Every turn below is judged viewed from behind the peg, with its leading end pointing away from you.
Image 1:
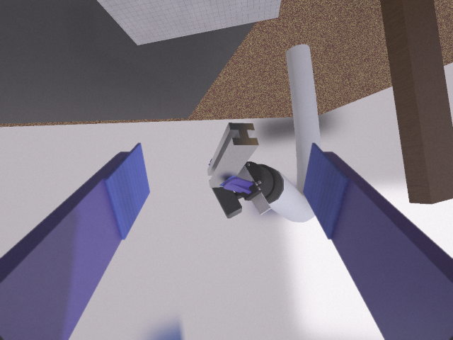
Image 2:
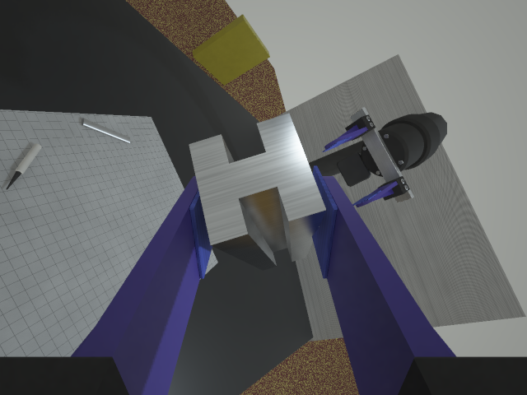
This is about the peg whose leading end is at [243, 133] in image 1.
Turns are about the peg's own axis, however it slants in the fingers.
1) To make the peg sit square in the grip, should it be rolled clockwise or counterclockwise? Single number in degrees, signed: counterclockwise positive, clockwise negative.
-16
